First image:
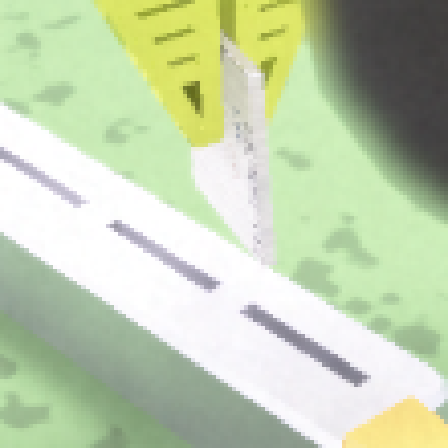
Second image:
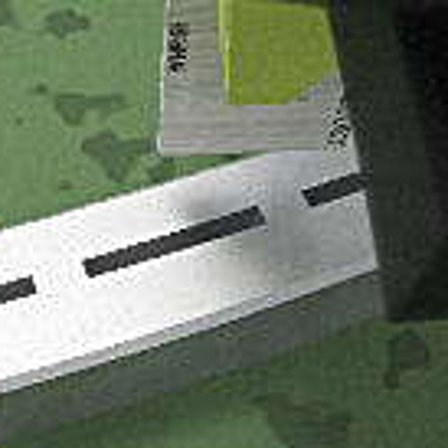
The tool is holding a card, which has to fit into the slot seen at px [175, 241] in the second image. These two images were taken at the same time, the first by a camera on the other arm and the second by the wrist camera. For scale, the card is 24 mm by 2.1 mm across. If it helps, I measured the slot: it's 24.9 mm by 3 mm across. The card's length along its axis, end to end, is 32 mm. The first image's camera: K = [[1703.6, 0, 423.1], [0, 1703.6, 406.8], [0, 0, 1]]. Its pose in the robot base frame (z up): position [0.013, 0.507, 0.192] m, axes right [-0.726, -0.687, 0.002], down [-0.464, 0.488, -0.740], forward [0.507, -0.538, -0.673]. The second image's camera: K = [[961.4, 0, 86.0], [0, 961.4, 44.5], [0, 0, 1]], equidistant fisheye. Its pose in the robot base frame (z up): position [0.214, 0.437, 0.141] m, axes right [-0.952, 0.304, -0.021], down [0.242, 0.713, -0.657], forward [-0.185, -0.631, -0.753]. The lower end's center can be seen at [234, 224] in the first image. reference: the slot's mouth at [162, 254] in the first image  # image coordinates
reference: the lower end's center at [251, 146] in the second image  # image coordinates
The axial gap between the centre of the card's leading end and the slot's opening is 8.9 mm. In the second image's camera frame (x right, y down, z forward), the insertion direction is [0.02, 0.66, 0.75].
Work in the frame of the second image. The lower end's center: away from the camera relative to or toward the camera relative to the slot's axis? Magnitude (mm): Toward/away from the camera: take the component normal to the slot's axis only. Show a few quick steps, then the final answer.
The second image: lower end at [251, 146], slot at [175, 241]
The first image: lower end at [234, 224], slot at [162, 254]
Let g be the gap along the axis, d the offset away from the second image's camera, and s the offset to the right in the second image
s ≈ 7.7 mm
In the second image it looks 13.1 mm out along the axis: 0.49 g + 0.87 d - 0.05 s = 13.1
In the first image it looks 3.3 mm out along the axis: 0.8 g + 0.06 d - 0.59 s = 3.3
Solving: g = 9.0 mm, d = 10.4 mm
=> Away, 10.4 mm
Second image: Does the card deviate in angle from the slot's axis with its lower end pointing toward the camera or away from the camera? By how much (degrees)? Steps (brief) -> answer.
If it were straight, the card would be seen about 36° from end-on
It's seen about 36° from end-on
Its top leans 36 - 36 = 0°
=> 0°
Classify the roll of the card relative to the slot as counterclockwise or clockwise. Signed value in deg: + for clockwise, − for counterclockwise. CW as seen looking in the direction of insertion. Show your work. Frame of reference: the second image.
Across its lower end, its midline runs from [157, 149] to [341, 143]
Matched to the slot, that would run from [163, 173] to [333, 120]
So it's rolled about 18° clockwise
=> +18
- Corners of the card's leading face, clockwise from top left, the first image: [195, 185], [207, 181], [276, 264], [263, 269]
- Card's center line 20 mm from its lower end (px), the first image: [224, 108]
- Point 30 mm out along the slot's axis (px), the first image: [140, 85]
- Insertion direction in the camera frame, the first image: [0.00, 0.74, 0.67]
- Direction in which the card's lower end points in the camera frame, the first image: [0.00, 0.74, 0.67]
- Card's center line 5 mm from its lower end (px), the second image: [255, 123]
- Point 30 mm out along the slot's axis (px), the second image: [190, 100]
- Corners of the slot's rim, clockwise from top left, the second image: [80, 260], [257, 204], [267, 222], [87, 279]
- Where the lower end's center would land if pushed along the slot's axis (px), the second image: [243, 184]
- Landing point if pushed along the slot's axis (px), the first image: [238, 271]
